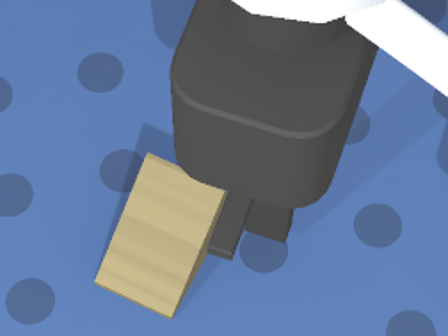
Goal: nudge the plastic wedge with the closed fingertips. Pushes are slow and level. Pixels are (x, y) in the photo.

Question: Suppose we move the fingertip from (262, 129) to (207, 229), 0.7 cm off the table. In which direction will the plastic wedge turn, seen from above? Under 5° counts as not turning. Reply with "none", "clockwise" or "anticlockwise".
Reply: clockwise
